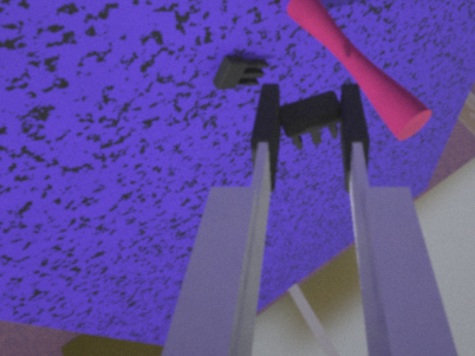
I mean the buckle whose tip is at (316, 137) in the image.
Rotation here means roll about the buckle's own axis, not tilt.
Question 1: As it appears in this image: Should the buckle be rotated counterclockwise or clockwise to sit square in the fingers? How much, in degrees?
clockwise, 17°

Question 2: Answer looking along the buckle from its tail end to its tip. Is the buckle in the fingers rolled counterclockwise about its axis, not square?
yes
